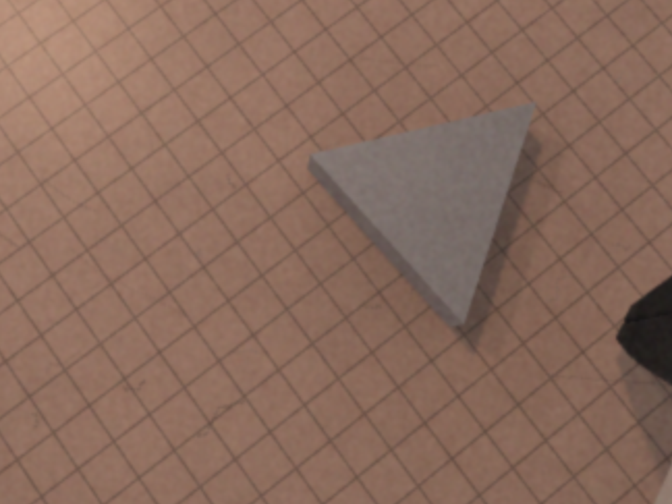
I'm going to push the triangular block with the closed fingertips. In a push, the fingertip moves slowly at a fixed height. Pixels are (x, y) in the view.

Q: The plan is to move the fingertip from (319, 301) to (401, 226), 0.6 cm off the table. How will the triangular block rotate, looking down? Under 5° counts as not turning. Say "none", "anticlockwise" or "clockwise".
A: none
